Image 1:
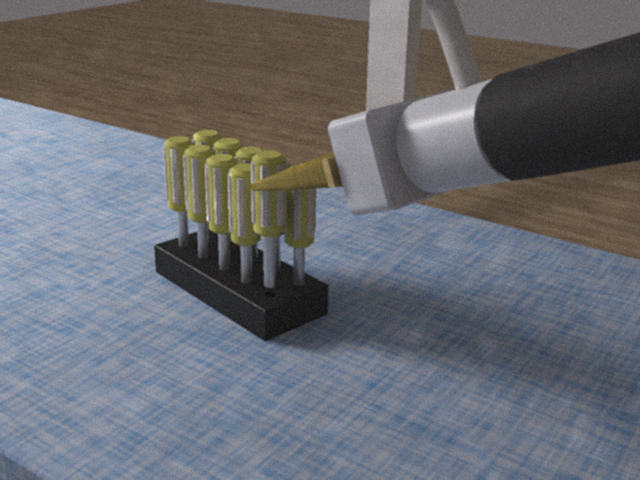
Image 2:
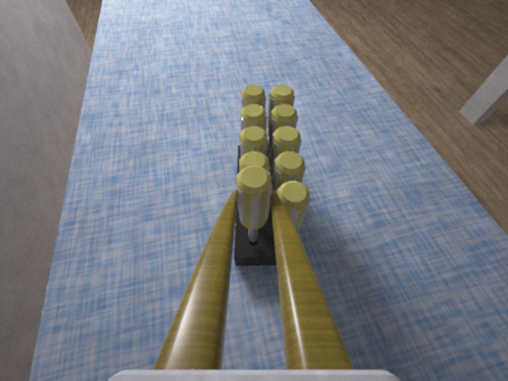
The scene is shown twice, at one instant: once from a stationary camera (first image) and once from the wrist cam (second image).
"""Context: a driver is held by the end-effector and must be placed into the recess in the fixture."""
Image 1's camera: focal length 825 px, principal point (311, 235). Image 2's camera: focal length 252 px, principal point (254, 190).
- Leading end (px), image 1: (269, 285)
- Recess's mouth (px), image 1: (270, 294)
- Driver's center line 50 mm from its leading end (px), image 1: (269, 226)
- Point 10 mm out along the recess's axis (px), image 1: (270, 282)
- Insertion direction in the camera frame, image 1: [-0.01, 0.91, 0.41]
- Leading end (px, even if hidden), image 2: (252, 238)
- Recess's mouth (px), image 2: (253, 241)
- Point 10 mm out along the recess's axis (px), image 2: (253, 237)
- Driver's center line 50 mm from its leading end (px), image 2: (253, 216)
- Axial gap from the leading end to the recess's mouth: 7 mm
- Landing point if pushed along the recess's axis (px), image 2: (252, 241)
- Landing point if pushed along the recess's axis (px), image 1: (269, 294)

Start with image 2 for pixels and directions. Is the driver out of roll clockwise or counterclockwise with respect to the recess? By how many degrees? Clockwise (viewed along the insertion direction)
Hard to tell from this view: probably between 8.0° clockwise and 21.0° counterclockwise. A closer look or another angle would help.

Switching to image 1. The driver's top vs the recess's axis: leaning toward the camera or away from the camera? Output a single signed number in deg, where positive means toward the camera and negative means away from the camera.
0.0
